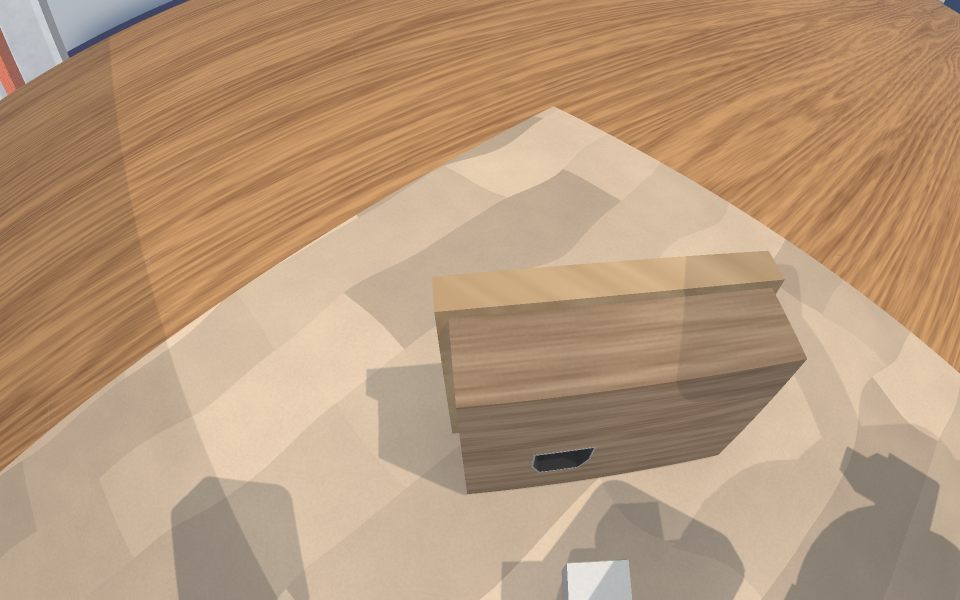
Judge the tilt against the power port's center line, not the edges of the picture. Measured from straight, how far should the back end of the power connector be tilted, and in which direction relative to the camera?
4.8°, away from the camera
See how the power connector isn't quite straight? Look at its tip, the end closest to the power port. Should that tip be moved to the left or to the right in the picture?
Left
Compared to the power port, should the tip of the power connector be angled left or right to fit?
Left.
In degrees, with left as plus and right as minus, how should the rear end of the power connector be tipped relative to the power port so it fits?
-5.7°
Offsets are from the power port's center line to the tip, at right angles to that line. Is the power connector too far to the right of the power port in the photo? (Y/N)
Y
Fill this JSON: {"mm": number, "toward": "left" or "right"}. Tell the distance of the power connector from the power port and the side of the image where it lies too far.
{"mm": 2, "toward": "right"}
